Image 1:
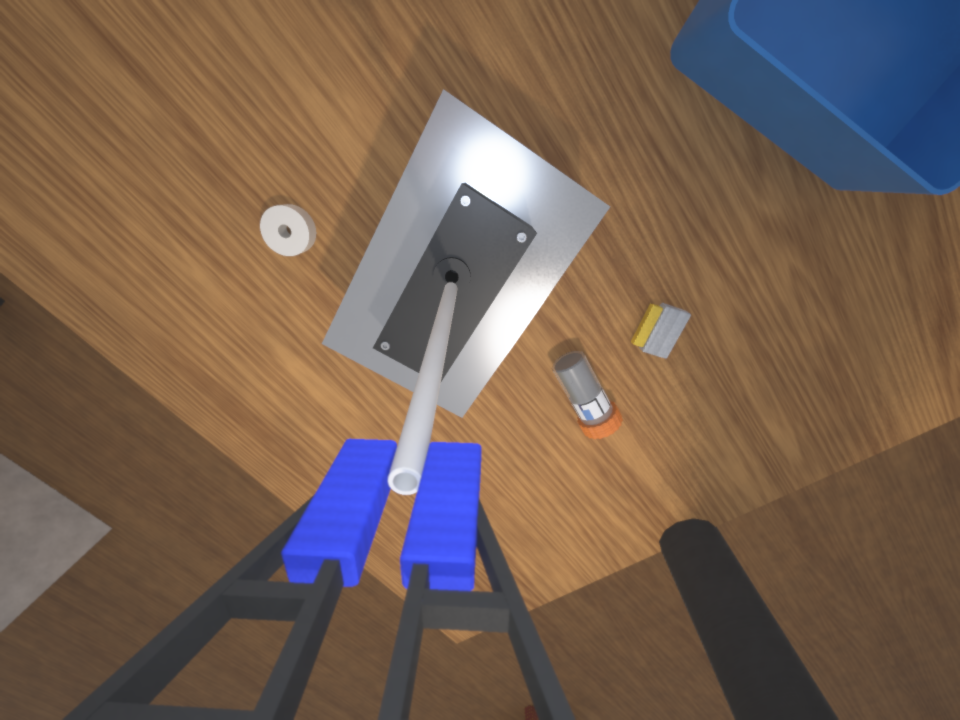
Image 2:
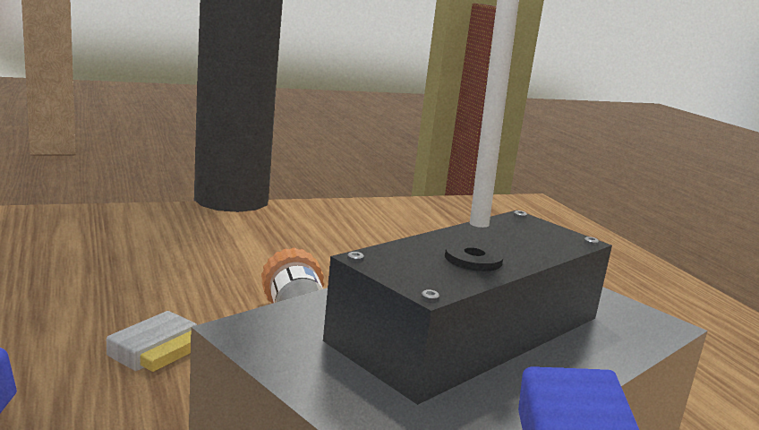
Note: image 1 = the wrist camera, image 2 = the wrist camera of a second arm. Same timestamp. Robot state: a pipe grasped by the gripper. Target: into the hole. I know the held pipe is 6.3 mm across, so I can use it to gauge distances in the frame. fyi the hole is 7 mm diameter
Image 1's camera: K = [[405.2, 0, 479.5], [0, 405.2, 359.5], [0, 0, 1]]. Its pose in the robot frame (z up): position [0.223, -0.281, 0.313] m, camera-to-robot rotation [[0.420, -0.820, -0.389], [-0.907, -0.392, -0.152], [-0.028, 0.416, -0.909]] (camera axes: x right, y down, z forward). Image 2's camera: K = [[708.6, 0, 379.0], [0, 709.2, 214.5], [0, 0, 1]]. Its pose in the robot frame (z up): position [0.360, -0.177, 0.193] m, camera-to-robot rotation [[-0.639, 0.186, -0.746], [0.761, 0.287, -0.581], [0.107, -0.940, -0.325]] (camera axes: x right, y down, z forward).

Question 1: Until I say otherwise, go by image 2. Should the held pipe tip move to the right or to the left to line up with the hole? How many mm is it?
0 mm
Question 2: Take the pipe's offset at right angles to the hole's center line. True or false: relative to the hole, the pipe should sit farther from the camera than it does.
False
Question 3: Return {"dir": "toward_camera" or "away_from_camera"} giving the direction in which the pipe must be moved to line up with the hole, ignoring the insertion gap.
{"dir": "toward_camera"}
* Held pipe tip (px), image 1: (450, 288)
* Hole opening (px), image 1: (451, 277)
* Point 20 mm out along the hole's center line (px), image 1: (447, 287)
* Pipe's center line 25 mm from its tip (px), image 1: (447, 303)
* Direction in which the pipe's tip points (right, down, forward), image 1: [0.00, -0.42, 0.91]
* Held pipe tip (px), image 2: (479, 223)
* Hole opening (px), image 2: (474, 251)
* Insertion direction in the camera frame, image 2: [-0.11, 0.94, 0.33]
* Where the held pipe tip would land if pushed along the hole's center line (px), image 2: (475, 247)
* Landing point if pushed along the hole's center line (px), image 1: (452, 284)
